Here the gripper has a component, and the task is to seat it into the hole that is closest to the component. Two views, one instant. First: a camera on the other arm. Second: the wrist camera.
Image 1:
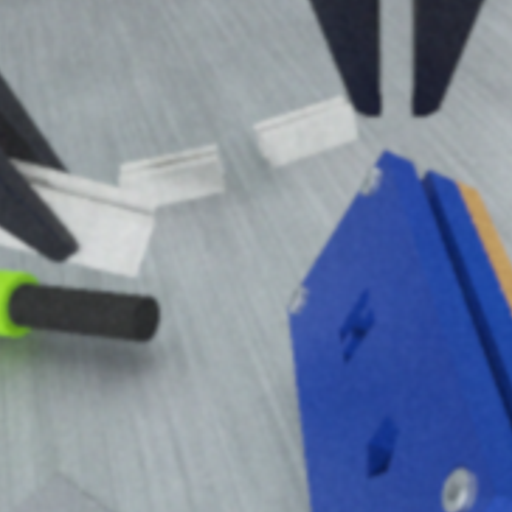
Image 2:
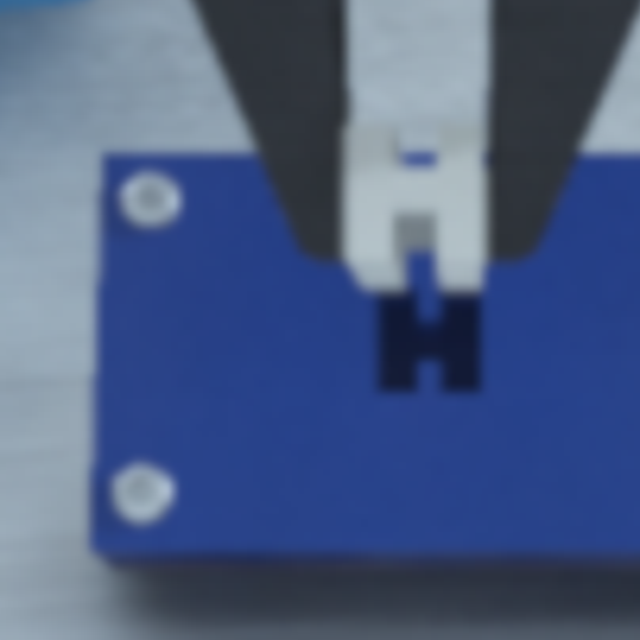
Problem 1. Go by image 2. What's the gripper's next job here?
Swing the component's tail end 8° toward the top of the picture, pivoting on its leading end. Move the component 0.7 mm to the right and 0.9 mm toward the bottom of the picture. Then guide it straight in.
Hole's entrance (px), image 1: [356, 325]
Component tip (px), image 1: [145, 237]
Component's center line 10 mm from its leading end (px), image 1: [85, 221]
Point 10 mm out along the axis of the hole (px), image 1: [306, 306]
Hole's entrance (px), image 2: [429, 340]
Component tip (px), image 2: [423, 231]
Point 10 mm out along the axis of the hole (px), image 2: [430, 319]
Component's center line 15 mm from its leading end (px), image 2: [418, 209]
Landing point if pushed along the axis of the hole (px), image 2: [422, 331]
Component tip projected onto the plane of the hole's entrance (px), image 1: [358, 319]
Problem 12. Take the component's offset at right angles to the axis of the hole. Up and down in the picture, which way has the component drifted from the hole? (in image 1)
Up
